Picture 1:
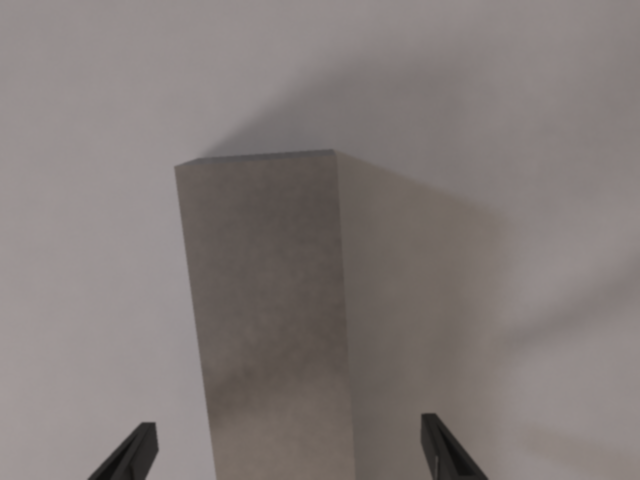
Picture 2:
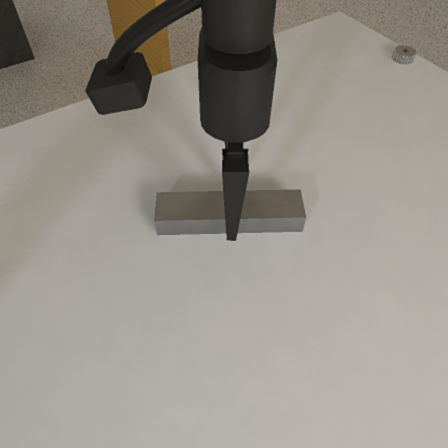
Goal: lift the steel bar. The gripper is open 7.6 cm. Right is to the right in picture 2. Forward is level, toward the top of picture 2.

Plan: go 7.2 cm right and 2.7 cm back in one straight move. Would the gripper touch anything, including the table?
Yes
